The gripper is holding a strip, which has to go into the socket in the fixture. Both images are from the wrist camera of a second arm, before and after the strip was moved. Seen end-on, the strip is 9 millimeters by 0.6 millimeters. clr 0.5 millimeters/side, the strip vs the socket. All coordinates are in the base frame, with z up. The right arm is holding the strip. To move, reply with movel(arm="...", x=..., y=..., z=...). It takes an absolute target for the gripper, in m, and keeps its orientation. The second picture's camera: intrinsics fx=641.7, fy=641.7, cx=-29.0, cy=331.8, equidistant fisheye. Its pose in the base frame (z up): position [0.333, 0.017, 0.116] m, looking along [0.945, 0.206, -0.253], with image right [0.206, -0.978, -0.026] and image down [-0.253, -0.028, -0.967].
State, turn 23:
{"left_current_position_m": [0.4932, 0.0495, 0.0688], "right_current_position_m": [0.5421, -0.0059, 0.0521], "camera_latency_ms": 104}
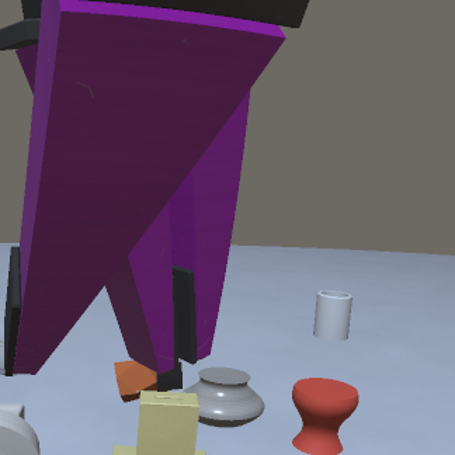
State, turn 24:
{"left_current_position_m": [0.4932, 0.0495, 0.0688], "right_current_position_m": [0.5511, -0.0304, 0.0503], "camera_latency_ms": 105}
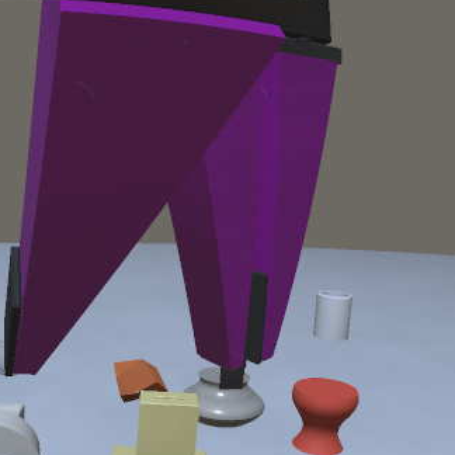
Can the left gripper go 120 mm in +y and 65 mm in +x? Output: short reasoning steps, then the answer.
Now at [0.4932, 0.0495, 0.0688]
Move by [0.0650, 0.1200, 0.0000]
x: 0.4932 + 0.0650 = 0.5582
y: 0.0495 + 0.1200 = 0.1695
z: 0.0688 + 0.0000 = 0.0688
Answer: movel(arm="left", x=0.5582, y=0.1695, z=0.0688)

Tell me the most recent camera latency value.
105 ms

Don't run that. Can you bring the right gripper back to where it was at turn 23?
movel(arm="right", x=0.5421, y=-0.0059, z=0.0521)
